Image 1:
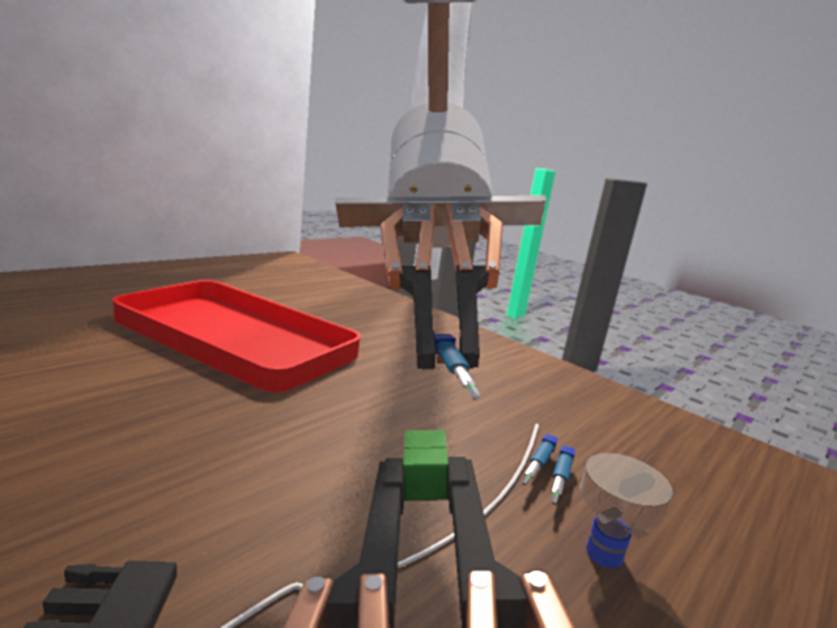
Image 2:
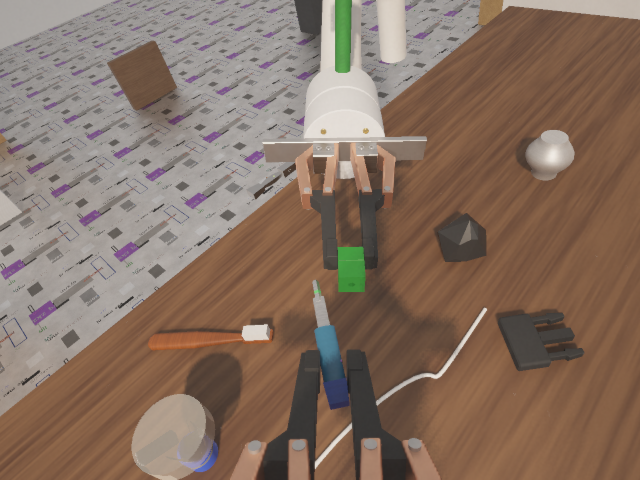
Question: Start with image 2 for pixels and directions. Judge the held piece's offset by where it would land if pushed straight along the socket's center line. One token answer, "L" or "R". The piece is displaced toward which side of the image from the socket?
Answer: L
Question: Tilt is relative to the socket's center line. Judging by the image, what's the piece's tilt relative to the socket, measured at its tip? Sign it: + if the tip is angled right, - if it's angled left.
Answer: -10°
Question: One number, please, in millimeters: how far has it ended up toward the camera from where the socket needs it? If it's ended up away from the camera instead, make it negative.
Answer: +17 mm
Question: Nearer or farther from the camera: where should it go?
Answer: farther
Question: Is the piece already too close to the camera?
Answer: Yes
